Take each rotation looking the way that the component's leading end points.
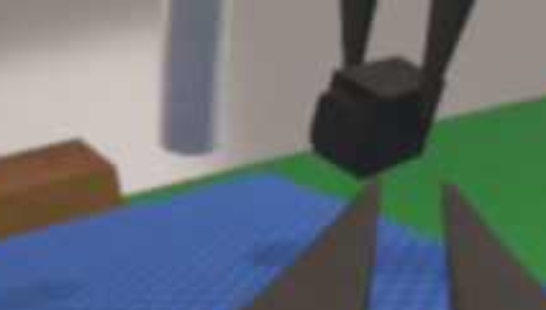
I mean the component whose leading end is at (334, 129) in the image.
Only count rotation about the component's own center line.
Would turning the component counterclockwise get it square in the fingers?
No
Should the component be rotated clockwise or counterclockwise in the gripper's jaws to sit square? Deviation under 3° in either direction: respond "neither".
Clockwise
